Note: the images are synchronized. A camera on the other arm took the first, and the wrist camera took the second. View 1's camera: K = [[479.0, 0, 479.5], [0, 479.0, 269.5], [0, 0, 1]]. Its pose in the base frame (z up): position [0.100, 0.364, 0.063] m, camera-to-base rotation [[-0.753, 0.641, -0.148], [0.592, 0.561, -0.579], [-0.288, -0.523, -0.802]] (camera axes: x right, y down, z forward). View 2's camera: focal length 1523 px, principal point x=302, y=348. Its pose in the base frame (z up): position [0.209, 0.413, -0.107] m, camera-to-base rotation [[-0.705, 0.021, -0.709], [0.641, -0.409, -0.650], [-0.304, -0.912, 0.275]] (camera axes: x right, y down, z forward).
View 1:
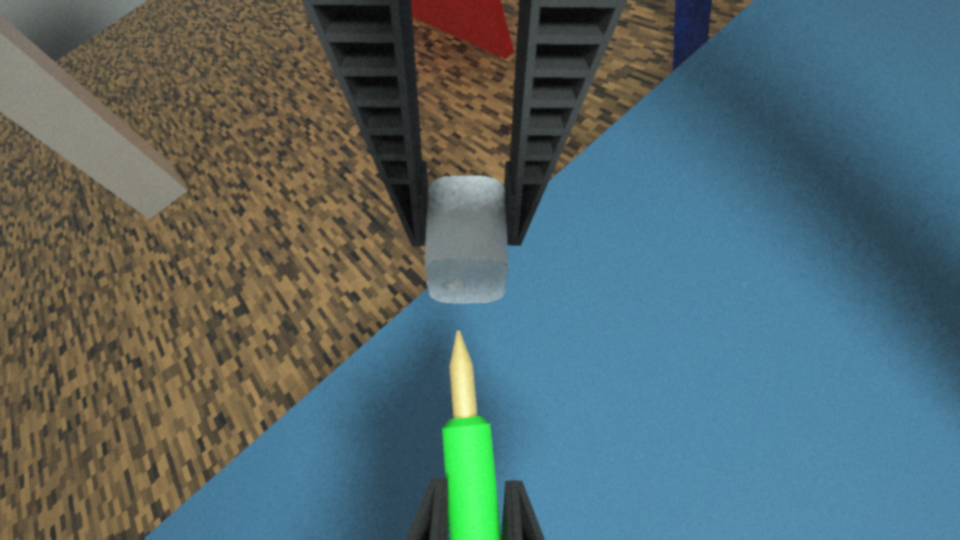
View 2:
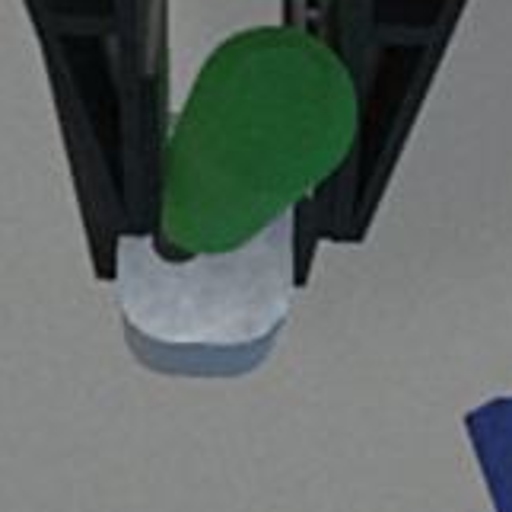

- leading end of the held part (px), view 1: x=458, y=331
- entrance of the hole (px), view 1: x=453, y=285
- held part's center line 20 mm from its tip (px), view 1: x=465, y=411
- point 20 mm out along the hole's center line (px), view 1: x=453, y=359
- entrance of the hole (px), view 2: x=176, y=238
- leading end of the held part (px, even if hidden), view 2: x=188, y=224
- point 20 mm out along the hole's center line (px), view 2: x=178, y=191
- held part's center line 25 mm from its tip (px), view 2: x=211, y=192
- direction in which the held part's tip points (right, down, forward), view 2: [-0.17, 0.04, 0.99]
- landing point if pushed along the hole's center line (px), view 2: x=186, y=250
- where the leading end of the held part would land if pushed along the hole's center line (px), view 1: x=458, y=287
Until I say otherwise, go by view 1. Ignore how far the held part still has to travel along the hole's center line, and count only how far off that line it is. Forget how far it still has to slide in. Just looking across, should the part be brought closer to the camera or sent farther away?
closer
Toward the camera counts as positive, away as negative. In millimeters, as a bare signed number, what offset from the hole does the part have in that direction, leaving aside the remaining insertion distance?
-1
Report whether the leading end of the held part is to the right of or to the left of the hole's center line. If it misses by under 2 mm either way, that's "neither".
neither
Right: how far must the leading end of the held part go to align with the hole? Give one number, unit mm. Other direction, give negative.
-1
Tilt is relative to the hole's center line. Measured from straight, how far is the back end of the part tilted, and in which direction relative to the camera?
8°, away from the camera
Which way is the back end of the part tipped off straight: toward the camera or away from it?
The back end is tipped away from the camera.
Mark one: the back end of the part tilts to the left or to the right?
right
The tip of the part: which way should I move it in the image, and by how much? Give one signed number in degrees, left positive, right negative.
-5°
